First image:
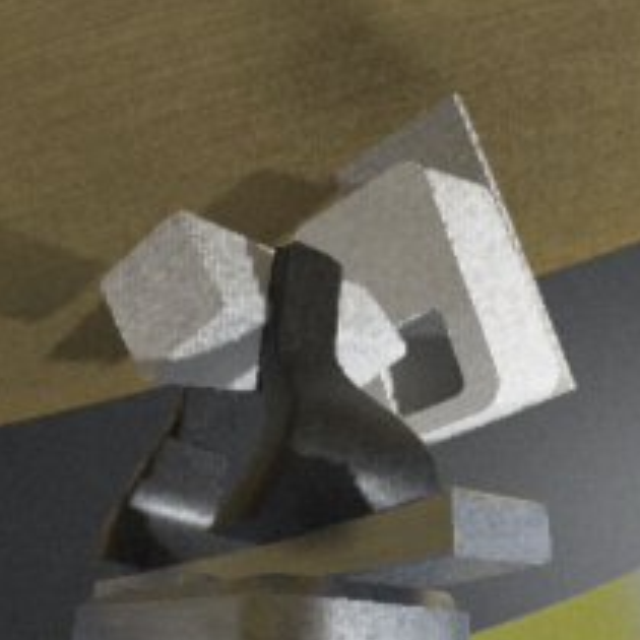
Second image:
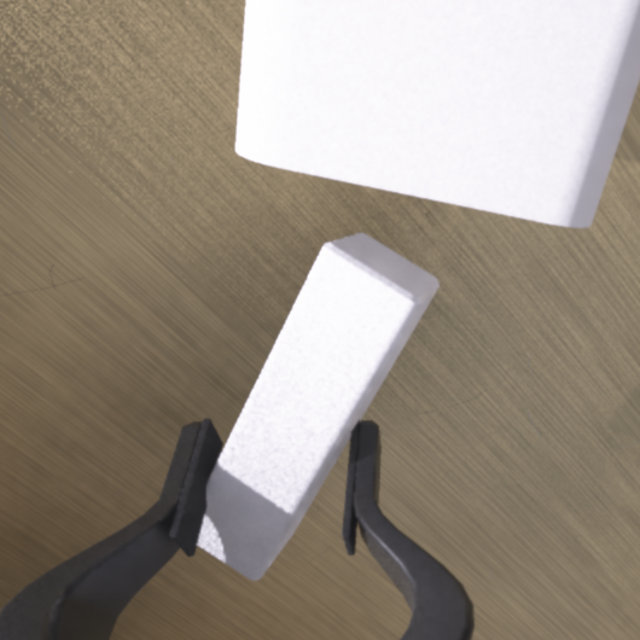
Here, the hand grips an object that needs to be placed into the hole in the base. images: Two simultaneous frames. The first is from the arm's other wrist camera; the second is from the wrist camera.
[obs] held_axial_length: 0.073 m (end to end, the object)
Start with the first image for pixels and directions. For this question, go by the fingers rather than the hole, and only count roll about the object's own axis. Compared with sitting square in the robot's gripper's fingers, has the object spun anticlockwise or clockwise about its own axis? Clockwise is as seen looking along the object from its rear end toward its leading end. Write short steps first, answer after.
Across its leading end, its midline runs from (327, 364) to (384, 319)
Square in the fingers, that would run from (323, 355) to (388, 328)
So it's rolled about 15° anticlockwise
=> Anticlockwise

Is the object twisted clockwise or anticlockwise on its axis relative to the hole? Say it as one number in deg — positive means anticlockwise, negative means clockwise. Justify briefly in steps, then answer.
Across its leading end, its midline runs from (327, 364) to (384, 319)
Matched to the hole, that would run from (323, 354) to (389, 329)
So it's rolled about 17° anticlockwise
=> 17

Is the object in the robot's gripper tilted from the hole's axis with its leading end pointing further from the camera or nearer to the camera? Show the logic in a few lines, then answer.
Leading end at (355, 342)
50 mm back along its center line: (241, 315)
If it were straight, that would be at (183, 342)
The difference has a component of 48.7 px nearer to the camera
At about 3.49 px/mm, that's 48.7 / 3.49 = 14.0 mm
Its rear end leans asin(14.0 / 50) = 16° that way, so its leading end points further from the camera
=> Further

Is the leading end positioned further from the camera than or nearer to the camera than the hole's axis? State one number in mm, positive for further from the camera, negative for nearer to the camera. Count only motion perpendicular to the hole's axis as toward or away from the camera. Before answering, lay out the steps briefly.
The first image: leading end at (355, 342), hole at (416, 364)
The second image: leading end at (388, 262), hole at (386, 169)
Let g be the gap along the axis, d the offset away from the first image's camera, and s the offset downward in the first image
s ≈ -6.0 mm
In the first image it looks 13.9 mm out along the axis: 0.57 g + 0.82 d + 0.02 s = 13.9
In the second image it looks 16.0 mm out along the axis: 0.99 g - 0.04 d + 0.14 s = 16.0
Solving: g = 17.2 mm, d = 5.1 mm
=> 5.1

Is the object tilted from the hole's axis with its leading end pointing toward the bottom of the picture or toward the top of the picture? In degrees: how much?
Down, 5°

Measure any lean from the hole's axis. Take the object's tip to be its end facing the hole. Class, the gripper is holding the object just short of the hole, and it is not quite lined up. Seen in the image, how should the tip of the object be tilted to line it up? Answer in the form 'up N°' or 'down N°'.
up 5°
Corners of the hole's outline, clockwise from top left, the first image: (371, 338), (437, 306), (467, 390), (397, 419)
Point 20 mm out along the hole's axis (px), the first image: (367, 367)
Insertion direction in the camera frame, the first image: [0.55, 0.17, 0.82]
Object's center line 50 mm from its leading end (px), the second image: (280, 461)
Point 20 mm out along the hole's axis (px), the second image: (366, 286)
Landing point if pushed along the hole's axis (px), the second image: (406, 167)
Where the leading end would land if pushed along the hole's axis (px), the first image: (398, 341)

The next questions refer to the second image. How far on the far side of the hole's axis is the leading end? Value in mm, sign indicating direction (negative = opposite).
7.4

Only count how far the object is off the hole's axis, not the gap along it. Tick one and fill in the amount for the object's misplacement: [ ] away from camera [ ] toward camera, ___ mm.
Away from camera, 7.4 mm
